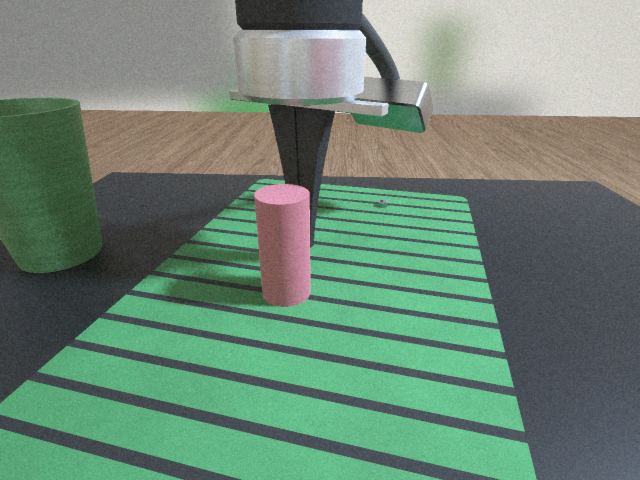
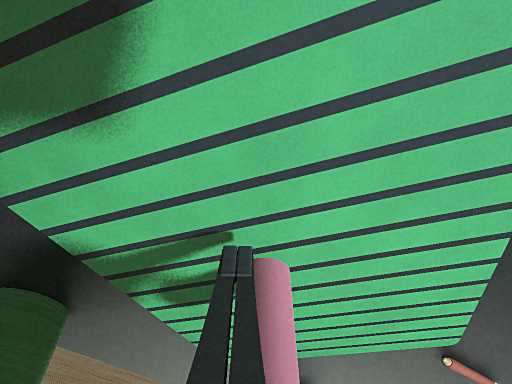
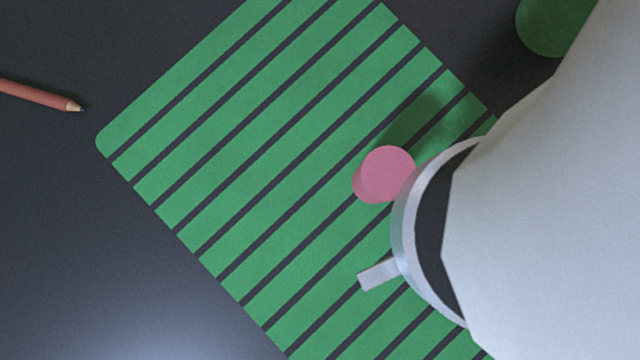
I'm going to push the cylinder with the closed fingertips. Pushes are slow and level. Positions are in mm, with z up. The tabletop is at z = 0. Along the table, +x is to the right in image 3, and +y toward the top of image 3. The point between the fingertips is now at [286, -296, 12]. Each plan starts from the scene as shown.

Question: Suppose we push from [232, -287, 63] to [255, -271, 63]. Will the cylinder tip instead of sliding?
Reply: Yes.

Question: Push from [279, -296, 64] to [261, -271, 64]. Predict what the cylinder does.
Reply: It starts to tip over.

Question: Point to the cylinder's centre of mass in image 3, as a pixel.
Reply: [379, 178]

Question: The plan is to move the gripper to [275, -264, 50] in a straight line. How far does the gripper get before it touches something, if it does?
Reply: About 33 mm

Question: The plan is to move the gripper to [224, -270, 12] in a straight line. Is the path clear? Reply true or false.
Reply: false

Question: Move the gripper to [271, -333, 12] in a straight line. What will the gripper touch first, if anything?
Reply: Nothing
